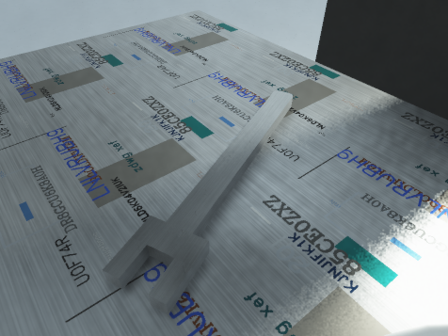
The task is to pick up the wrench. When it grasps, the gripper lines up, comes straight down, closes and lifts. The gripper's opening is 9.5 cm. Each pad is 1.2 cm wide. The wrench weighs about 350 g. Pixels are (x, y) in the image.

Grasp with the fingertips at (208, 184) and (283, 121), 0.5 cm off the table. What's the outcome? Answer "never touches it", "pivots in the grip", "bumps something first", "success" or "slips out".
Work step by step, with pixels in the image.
Way in: a finger hits the wrench at (280, 114).
Answer: bumps something first
